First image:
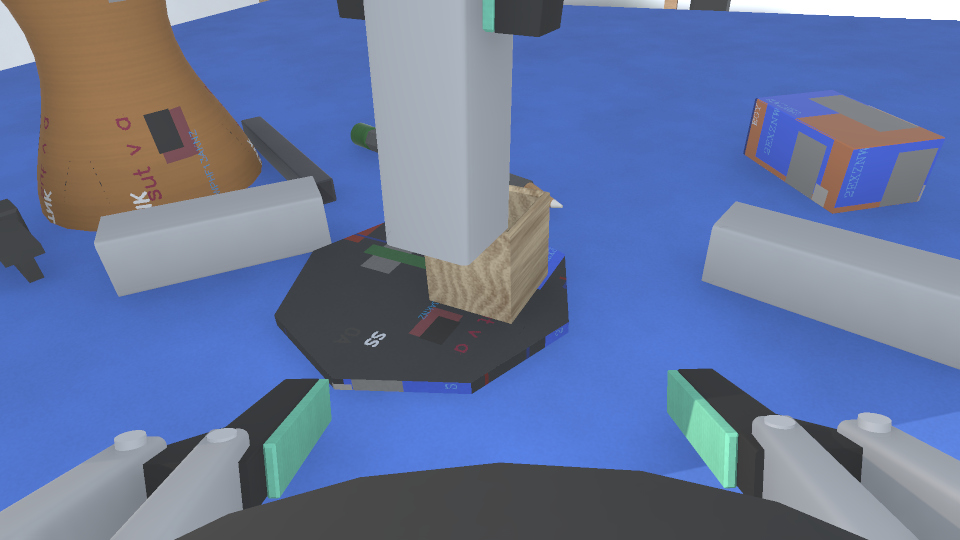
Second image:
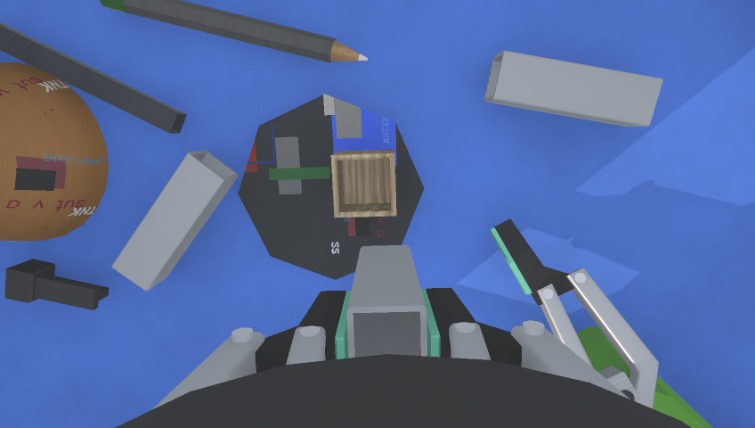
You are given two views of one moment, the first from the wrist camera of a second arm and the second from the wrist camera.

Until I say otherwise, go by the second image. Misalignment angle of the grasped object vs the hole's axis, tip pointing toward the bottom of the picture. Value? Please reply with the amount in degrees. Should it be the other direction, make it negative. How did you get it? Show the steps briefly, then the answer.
Tip at (385, 269)
50 mm back along its center line: (386, 317)
If it were straight, that would be at (383, 325)
The difference has a component of 7.8 px toward the top of the picture
At about 3.18 px/mm, that's 7.8 / 3.18 = 2.5 mm
Its back end leans asin(2.5 / 50) = 3° that way, so its tip points toward the bottom of the picture
Answer: 3

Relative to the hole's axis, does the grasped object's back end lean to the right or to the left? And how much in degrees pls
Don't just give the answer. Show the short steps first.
Tip at (385, 269)
50 mm back along its center line: (386, 317)
If it were straight, that would be at (383, 325)
The difference has a component of 2.9 px to the right
At about 3.42 px/mm, that's 2.9 / 3.42 = 0.8 mm
Its back end leans asin(0.8 / 50) = 1° that way, so its tip points to the left
Answer: Right, 1 degree

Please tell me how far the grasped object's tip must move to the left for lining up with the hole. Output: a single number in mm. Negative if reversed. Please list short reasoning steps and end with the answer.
Tip at (385, 269), hole at (364, 186)
Gap along the axis ≈ 9.8 mm
Pushed straight in, it lands at (385, 262)
Its miss has a component of 21.6 px to the right
Scale that way ≈ 2.36 px/mm
Offset = 21.6 / 2.36 = 9.2 mm
Answer: 9.2

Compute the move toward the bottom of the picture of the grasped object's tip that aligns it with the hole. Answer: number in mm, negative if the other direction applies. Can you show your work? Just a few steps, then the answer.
Tip at (385, 269), hole at (364, 186)
Gap along the axis ≈ 9.8 mm
Pushed straight in, it lands at (385, 262)
Its miss has a component of 75.8 px toward the bottom of the picture
Scale that way ≈ 2.31 px/mm
Offset = 75.8 / 2.31 = 32.8 mm
Answer: -32.8

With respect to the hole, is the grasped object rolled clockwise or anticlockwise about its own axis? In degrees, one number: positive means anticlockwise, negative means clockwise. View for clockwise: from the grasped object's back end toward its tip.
0

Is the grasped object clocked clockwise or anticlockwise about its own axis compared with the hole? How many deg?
0 degrees
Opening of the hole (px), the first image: (486, 203)
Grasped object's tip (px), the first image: (448, 234)
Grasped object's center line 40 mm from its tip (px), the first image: (442, 40)
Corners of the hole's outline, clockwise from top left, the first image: (431, 213), (470, 180), (539, 193), (505, 229)
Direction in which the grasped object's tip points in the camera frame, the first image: [0.00, 0.85, 0.53]
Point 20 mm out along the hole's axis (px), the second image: (360, 193)
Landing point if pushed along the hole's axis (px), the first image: (452, 271)
